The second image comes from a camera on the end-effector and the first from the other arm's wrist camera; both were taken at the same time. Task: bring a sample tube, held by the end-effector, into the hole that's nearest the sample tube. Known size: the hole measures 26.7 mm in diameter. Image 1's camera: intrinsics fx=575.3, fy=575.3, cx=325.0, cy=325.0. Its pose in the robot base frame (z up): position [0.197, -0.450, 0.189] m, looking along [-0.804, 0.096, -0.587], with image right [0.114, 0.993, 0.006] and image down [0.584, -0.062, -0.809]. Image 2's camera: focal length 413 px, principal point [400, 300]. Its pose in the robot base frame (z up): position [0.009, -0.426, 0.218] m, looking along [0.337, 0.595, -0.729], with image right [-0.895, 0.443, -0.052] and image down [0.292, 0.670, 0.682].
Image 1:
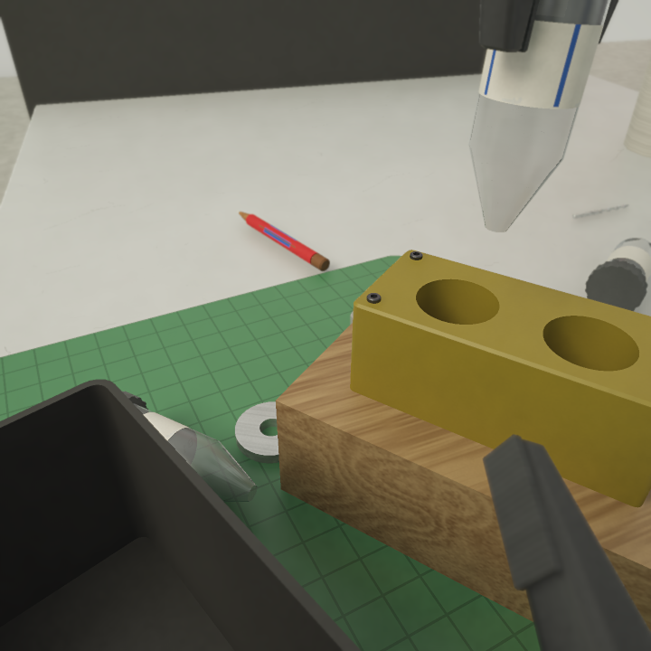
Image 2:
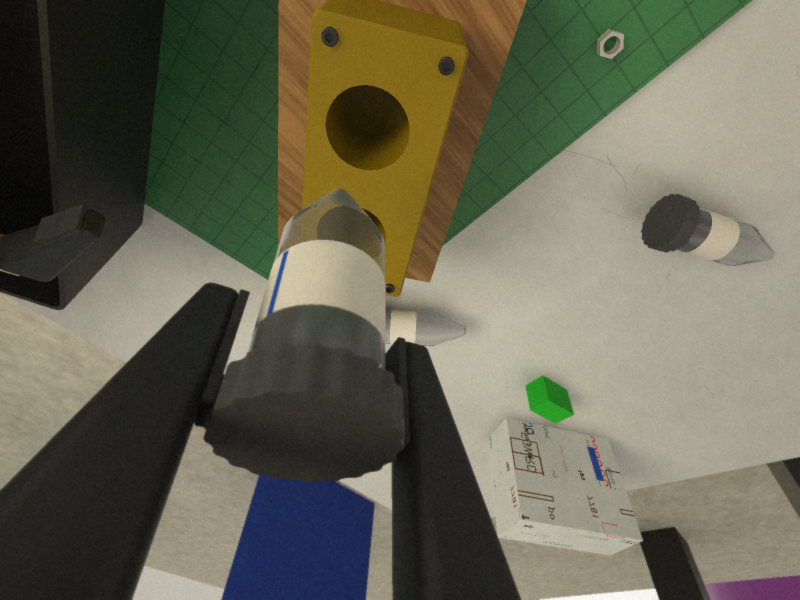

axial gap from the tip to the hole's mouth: 29.4 mm
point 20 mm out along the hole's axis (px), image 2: [359, 157]
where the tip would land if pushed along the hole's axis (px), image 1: [479, 313]
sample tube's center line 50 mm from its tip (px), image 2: [321, 337]
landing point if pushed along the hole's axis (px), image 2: [354, 153]

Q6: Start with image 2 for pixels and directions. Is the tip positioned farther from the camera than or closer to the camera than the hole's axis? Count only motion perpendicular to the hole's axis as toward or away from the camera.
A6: farther

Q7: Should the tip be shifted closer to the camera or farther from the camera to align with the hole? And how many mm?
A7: closer, 8.8 mm
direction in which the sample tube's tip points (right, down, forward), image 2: [-0.03, -0.71, 0.70]
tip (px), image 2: [340, 198]
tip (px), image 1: [496, 228]
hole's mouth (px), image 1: [457, 300]

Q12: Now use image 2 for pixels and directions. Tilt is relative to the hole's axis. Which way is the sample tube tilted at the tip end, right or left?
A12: Left

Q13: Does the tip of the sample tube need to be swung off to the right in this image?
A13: Yes.
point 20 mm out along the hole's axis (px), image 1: [466, 245]
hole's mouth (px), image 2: [367, 130]

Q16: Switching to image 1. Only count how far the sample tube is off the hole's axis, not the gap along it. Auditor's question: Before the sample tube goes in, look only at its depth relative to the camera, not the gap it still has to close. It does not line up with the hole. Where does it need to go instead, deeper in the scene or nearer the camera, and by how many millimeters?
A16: Deeper in the scene, 5.1 mm

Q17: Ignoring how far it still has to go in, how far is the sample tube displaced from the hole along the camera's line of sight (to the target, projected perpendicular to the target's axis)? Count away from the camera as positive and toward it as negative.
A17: -5.1 mm

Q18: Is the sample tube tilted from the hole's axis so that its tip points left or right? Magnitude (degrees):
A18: left, 2.6°
